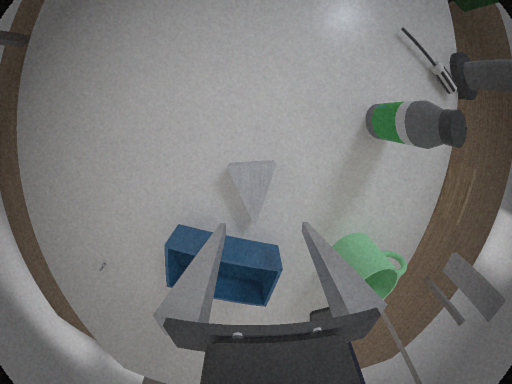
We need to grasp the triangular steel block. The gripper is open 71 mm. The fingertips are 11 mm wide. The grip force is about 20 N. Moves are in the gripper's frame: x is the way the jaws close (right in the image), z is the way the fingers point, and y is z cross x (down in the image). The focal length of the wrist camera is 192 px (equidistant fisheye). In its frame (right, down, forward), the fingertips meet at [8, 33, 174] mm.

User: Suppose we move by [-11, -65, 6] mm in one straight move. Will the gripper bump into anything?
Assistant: No.

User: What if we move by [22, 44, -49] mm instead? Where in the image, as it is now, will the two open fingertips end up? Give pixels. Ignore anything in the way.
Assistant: [249, 300] and [330, 294]

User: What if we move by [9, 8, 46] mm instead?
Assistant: [239, 213] and [299, 213]

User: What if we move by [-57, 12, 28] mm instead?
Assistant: [180, 223] and [242, 224]

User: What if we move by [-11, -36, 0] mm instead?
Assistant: [210, 190] and [293, 189]
